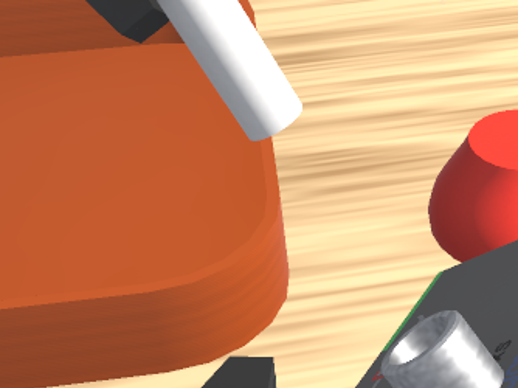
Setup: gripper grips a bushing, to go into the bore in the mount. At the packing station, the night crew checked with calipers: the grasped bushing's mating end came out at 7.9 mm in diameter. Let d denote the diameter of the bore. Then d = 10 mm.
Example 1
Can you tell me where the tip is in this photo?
[275, 121]

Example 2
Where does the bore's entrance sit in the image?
[418, 340]

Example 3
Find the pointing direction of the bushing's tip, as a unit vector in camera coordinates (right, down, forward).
[0.45, 0.70, 0.56]

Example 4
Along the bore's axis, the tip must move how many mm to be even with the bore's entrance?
34.5 mm

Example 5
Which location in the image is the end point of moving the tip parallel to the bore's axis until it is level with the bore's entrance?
[436, 329]

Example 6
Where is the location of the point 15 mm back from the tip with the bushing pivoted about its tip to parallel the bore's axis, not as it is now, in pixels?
[196, 18]

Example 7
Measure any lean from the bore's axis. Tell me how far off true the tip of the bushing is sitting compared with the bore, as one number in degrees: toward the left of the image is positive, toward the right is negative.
5°

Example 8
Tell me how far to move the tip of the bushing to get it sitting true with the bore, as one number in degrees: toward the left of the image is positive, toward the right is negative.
-5°

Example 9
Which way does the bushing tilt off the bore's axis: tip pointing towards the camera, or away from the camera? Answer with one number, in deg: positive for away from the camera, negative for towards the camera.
13

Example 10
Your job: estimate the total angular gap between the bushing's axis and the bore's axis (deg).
14°
